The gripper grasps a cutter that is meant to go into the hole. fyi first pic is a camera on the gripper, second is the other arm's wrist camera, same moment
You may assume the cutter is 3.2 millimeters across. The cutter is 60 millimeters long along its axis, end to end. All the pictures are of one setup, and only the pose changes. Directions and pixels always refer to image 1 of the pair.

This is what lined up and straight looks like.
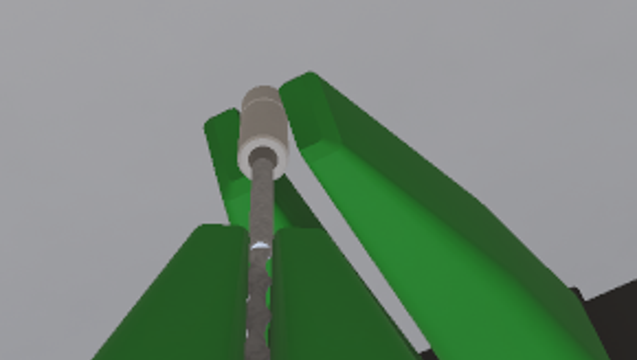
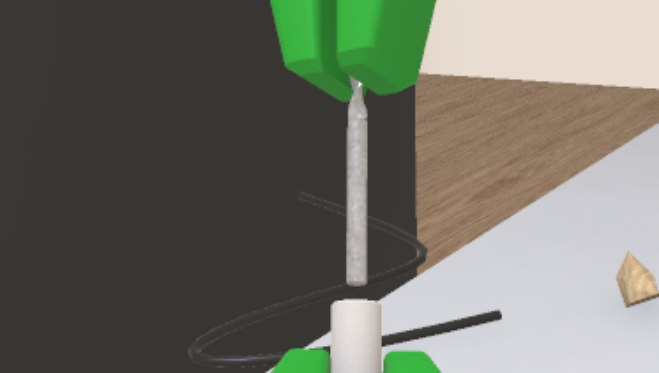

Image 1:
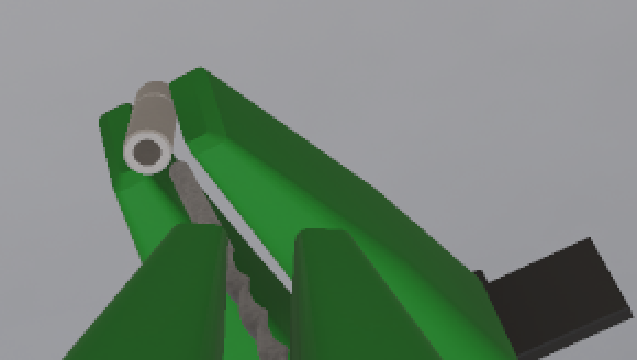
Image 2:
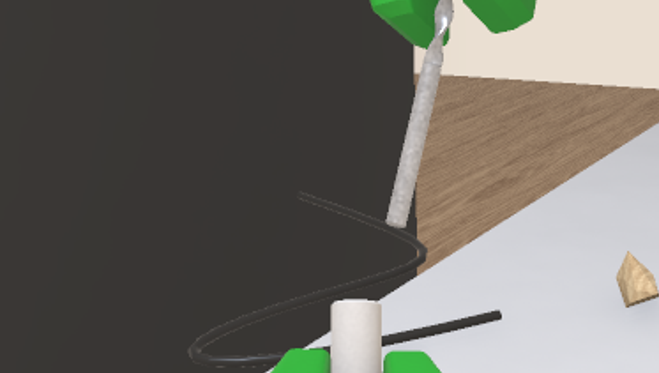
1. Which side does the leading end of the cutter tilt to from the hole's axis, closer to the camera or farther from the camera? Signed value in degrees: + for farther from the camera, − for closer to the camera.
3.2
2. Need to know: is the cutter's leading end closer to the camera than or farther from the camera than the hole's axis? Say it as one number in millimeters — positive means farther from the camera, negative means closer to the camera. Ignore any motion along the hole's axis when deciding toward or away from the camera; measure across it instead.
-3

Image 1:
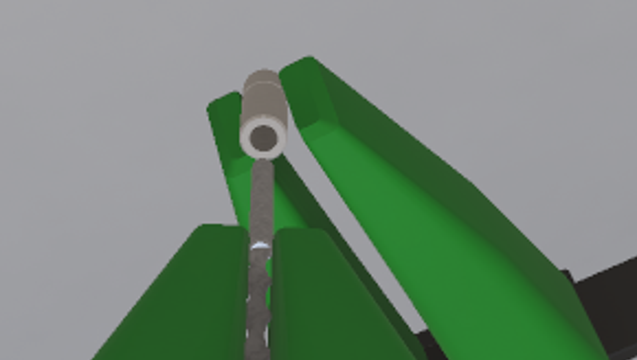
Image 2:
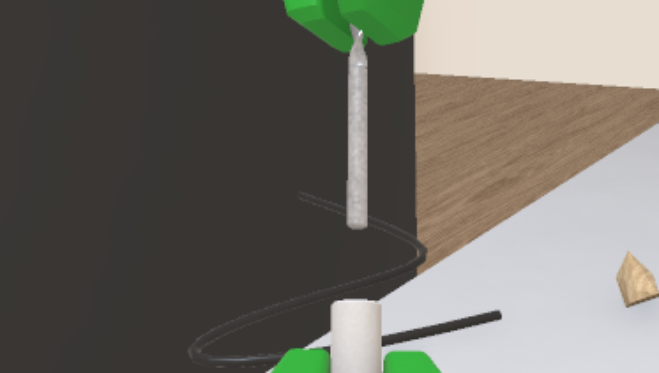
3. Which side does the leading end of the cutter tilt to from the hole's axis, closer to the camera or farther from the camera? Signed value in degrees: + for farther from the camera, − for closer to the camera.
0.0
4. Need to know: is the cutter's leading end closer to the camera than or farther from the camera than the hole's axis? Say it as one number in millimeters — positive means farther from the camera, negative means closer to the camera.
0
